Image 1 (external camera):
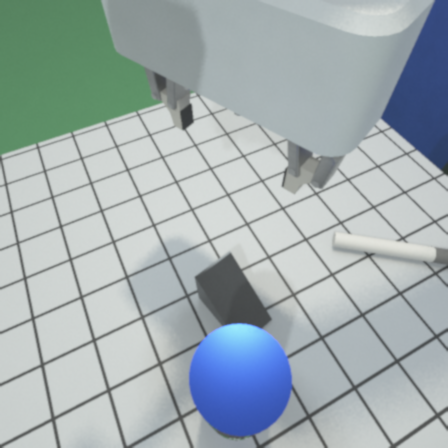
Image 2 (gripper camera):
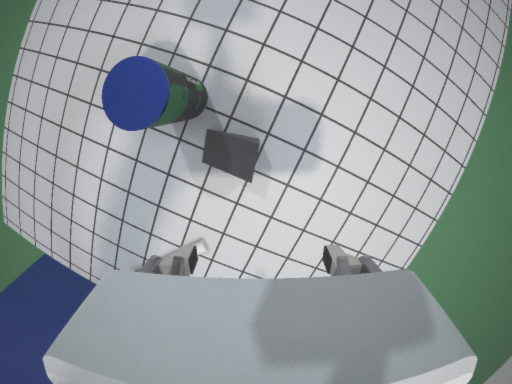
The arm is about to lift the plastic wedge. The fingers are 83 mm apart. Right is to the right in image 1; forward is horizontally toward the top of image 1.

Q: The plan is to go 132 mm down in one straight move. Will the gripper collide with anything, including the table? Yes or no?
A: No
